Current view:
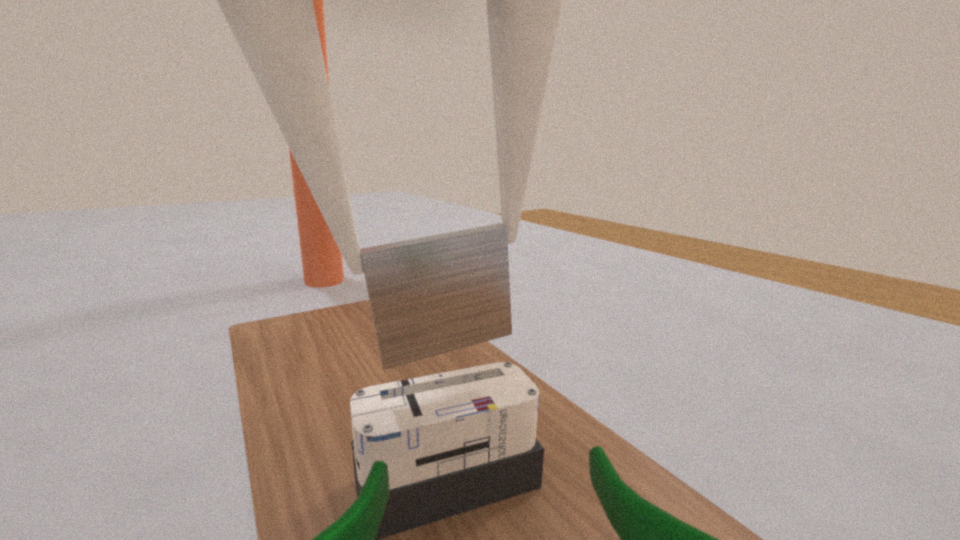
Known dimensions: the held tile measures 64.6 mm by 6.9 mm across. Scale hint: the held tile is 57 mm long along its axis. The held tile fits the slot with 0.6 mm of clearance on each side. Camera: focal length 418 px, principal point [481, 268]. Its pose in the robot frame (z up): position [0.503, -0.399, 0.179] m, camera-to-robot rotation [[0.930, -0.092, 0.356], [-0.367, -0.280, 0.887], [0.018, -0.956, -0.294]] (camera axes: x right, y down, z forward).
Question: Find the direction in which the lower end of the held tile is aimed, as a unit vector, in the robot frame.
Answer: [0.12, 0.06, -0.99]
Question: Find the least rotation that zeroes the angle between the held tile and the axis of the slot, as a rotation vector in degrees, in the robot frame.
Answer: [-3, 7, 0]
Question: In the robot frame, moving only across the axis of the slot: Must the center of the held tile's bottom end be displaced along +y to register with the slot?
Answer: Yes
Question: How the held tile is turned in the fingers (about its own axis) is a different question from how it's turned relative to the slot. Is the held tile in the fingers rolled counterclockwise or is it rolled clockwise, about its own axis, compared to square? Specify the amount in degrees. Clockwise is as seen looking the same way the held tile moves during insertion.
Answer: 0 degrees
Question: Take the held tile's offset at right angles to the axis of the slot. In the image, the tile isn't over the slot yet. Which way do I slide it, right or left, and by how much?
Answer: Left, 2 mm
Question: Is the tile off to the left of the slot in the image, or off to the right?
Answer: It's off to the right.
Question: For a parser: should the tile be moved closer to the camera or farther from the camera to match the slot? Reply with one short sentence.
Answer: It should be moved farther from the camera.
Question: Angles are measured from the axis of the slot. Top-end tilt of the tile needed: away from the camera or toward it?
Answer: The top end needs tilting 5° away from the camera.
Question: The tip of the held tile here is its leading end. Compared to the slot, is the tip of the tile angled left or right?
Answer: Right.
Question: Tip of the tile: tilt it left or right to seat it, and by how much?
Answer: Left by 6°
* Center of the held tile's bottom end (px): [449, 348]
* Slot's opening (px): [444, 382]
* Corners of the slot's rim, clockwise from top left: [379, 390], [499, 367], [505, 375], [381, 399]
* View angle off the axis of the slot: 58 degrees
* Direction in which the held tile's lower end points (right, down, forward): [0.07, 0.92, 0.38]
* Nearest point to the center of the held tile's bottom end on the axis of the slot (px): [444, 340]
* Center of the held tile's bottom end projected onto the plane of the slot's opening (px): [449, 391]
